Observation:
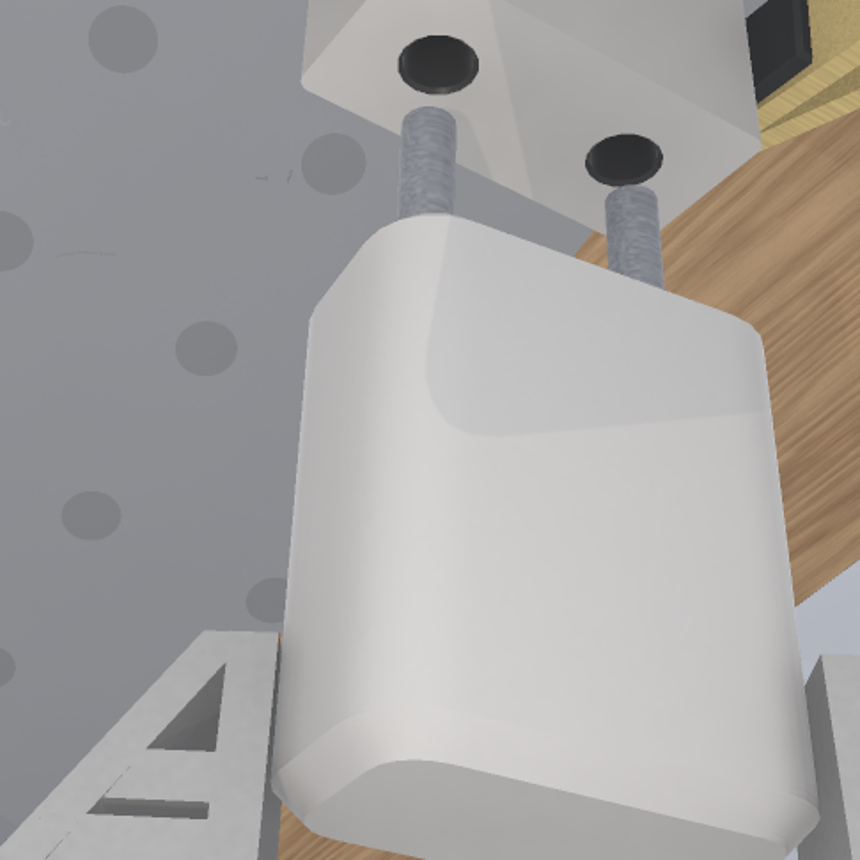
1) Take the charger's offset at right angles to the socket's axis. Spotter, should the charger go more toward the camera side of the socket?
Yes
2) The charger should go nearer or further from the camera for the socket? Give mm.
Nearer, 2.0 mm.
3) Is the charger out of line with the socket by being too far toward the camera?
No
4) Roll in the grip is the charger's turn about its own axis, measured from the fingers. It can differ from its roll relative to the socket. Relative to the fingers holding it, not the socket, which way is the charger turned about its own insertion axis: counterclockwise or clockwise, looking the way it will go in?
Clockwise
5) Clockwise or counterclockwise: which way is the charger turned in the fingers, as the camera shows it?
clockwise
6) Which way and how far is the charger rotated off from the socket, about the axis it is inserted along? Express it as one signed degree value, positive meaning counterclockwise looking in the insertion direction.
+7°
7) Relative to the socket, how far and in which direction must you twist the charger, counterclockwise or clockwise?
Twist it 7° clockwise.
